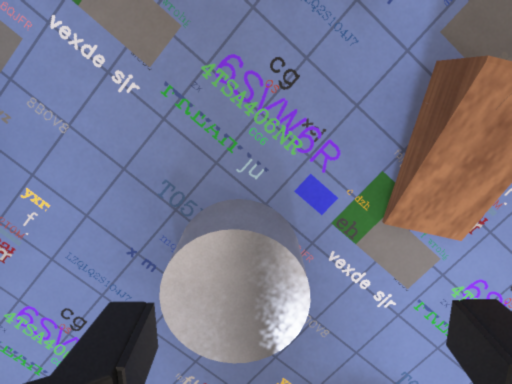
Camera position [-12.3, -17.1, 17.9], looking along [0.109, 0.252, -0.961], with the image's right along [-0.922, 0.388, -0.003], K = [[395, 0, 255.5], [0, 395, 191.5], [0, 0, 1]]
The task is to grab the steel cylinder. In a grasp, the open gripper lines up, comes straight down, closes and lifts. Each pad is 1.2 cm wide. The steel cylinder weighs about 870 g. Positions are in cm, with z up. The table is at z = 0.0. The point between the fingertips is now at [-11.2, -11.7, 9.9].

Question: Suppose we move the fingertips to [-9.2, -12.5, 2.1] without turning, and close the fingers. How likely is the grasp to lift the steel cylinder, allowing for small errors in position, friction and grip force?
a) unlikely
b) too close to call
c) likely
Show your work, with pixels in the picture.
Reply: Open fingertips: [152, 214] and [312, 212]
Their height above the table: 2.1 cm
Way in: clear.
The fingers overlap it by 1.9 cm from their tips.
They meet a corner or a slope.
That's too steep for friction to hold.
Answer: a
